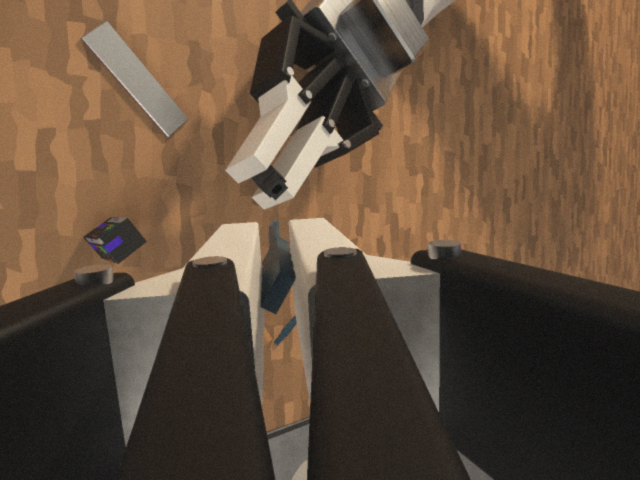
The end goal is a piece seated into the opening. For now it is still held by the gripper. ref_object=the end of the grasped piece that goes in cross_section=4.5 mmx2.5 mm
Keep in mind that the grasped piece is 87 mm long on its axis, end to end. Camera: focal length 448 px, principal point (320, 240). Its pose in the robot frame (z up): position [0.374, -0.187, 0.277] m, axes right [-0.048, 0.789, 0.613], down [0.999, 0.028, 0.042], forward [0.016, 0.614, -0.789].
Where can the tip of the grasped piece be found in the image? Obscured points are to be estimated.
(273, 225)
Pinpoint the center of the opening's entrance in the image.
(277, 189)
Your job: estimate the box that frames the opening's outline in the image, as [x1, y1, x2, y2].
[272, 184, 282, 194]
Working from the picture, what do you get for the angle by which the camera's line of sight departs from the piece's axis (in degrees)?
9.2 degrees
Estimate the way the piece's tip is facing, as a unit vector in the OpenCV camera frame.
[-0.11, -0.19, 0.97]
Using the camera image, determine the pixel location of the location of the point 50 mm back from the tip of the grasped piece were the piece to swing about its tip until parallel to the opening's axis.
(309, 282)
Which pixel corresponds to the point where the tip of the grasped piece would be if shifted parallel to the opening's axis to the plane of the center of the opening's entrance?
(261, 206)
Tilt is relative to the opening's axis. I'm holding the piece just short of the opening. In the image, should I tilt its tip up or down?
Up
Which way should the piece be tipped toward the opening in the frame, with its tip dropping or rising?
rising
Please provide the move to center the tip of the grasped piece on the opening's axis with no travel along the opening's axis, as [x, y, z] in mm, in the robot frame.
[-7.6, 5.1, 4.5]
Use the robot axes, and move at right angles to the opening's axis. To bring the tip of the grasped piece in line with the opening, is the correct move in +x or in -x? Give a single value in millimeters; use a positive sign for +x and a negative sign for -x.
-7.6
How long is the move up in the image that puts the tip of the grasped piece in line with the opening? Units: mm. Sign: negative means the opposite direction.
6.9
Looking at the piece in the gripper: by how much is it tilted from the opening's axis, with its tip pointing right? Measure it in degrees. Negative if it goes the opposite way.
11.0
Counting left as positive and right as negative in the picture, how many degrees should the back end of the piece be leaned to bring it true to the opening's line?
-11.0°
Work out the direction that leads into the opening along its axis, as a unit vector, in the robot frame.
[-0.34, 0.29, -0.90]
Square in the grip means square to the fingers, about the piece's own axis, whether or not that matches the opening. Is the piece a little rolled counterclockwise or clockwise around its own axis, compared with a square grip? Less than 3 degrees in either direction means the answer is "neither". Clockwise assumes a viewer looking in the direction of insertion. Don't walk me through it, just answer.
clockwise
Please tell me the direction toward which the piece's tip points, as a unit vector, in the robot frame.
[-0.17, 0.50, -0.85]
